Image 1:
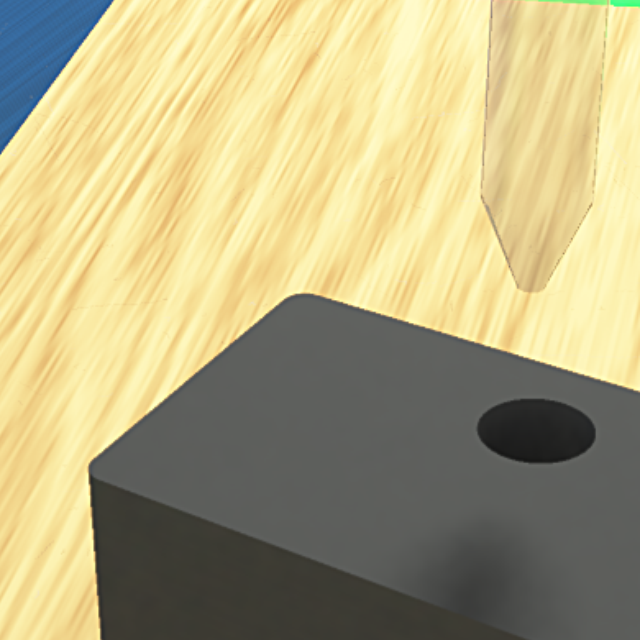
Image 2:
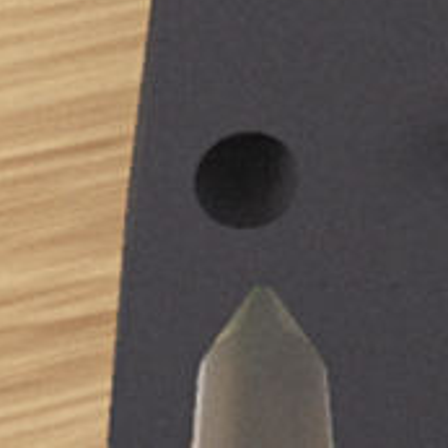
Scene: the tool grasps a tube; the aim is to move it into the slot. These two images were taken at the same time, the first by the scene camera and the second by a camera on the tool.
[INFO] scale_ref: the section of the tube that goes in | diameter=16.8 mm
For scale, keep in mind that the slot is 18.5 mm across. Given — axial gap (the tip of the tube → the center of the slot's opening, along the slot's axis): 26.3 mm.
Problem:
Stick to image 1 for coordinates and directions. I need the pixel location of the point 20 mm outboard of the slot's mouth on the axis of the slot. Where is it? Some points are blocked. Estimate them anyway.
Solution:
(540, 322)

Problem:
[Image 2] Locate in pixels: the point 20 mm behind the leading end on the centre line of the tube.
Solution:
(262, 414)

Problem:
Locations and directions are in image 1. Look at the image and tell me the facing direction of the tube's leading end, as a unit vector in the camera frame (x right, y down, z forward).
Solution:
[0.04, 0.91, 0.42]

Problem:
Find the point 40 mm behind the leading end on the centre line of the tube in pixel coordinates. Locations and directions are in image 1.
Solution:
(547, 41)

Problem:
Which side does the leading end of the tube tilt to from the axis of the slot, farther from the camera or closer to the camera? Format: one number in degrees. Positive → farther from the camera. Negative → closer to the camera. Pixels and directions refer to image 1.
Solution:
-4.8

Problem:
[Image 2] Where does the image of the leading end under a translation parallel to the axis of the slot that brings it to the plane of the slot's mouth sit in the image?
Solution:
(249, 189)

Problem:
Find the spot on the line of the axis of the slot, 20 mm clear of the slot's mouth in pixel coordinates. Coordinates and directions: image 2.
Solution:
(256, 260)

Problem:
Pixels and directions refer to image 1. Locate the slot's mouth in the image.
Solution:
(536, 430)

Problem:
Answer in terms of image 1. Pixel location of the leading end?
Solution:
(530, 286)

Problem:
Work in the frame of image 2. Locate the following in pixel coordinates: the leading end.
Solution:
(262, 299)

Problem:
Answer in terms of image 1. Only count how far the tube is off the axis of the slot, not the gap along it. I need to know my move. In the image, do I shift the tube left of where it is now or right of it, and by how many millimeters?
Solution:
Right of it, 2 mm

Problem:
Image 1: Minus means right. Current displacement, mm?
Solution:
2 mm

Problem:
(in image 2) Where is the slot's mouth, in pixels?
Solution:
(247, 180)

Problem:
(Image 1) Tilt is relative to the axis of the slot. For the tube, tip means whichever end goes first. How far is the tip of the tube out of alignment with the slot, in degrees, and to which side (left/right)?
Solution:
1.5 degrees, left

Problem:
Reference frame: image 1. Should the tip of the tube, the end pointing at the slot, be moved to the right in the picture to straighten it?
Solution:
Yes

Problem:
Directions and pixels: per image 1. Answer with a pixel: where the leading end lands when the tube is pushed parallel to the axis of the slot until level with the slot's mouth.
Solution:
(525, 429)

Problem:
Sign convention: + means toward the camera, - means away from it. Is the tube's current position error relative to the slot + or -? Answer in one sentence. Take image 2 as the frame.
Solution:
The error is -.

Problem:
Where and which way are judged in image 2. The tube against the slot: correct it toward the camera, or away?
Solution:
toward the camera
